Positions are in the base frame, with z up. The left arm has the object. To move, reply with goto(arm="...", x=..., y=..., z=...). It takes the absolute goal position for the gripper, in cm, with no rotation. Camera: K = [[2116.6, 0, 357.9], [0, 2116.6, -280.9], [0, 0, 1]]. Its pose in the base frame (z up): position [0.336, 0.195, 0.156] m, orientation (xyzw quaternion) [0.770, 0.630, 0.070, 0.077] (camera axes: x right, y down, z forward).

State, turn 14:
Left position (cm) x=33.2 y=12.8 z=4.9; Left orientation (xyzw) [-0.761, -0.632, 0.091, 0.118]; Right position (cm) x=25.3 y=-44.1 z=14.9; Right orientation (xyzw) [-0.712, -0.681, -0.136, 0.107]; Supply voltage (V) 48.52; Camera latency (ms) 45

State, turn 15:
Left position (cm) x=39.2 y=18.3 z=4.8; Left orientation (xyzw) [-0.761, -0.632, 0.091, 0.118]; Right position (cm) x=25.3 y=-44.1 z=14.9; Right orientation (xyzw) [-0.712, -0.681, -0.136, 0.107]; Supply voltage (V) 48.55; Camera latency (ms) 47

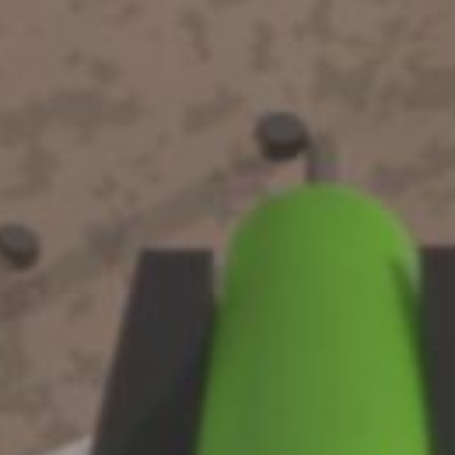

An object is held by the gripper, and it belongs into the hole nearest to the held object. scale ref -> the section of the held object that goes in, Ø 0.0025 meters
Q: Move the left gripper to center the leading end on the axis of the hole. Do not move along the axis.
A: goto(arm="left", x=39.2, y=18.0, z=4.8)
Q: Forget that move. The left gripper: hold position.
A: goto(arm="left", x=39.2, y=18.3, z=4.8)
